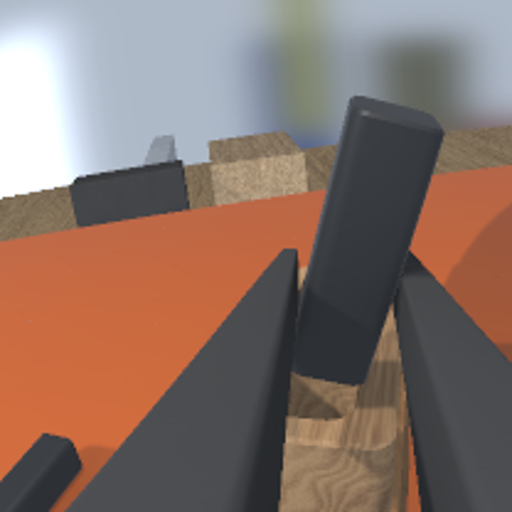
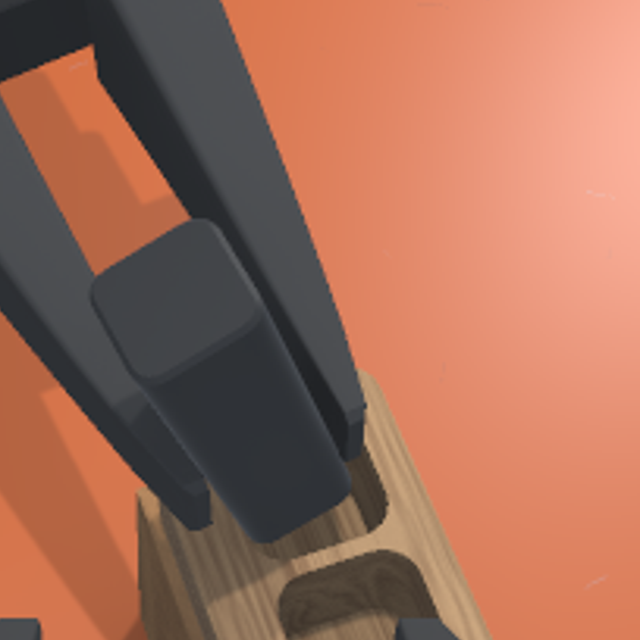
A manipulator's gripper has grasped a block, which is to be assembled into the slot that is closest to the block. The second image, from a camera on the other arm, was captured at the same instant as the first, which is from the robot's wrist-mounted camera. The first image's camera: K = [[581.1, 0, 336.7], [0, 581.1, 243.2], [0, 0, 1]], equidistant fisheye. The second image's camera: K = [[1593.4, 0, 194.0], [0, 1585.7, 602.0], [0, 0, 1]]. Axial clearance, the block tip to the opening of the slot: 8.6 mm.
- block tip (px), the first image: (326, 359)
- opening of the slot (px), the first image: (308, 387)
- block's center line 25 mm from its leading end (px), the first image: (350, 277)
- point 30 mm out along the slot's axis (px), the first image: (305, 288)
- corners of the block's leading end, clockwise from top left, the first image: (294, 333), (360, 346), (362, 388), (289, 373)
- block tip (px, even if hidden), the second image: (282, 477)
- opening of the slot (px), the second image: (304, 485)
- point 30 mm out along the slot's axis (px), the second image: (306, 401)
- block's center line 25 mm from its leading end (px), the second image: (247, 420)
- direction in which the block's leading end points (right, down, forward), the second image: [0.27, 0.29, 0.92]
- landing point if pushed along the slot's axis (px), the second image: (282, 499)
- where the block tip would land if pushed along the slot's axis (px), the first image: (327, 385)
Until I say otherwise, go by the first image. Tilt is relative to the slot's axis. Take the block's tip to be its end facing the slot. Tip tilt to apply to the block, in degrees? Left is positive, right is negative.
-14°
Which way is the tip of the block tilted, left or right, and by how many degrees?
Left, 14 degrees
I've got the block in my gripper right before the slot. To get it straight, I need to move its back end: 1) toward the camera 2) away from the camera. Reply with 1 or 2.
2
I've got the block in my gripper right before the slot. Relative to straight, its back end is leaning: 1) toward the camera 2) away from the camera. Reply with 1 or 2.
1
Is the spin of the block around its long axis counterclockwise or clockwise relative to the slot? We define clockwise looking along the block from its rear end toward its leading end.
counterclockwise
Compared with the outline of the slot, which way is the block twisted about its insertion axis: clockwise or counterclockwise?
It's twisted counterclockwise.
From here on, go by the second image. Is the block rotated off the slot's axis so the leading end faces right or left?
right
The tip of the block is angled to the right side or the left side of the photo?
It is angled to the right side.
